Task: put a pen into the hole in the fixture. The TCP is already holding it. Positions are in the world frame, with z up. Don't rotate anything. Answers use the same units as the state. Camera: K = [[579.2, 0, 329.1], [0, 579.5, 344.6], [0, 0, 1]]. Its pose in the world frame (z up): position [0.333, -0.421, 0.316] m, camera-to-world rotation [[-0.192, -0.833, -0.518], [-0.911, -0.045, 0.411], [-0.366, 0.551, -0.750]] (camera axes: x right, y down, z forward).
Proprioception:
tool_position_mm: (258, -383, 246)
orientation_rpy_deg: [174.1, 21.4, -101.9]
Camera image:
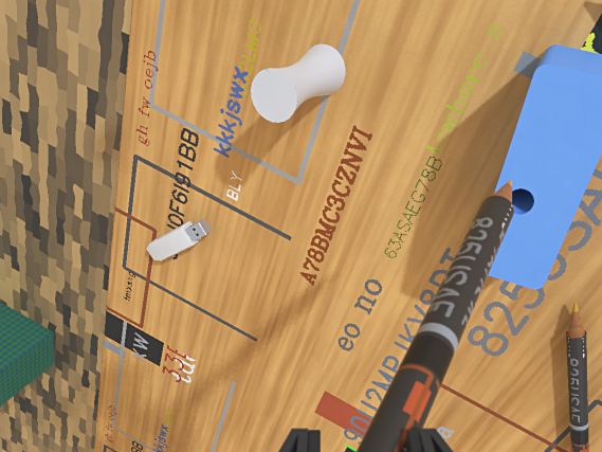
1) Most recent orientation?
[174.1, 21.4, -101.9]
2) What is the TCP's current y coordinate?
-383
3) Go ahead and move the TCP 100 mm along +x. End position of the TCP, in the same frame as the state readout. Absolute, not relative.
(358, -383, 246)
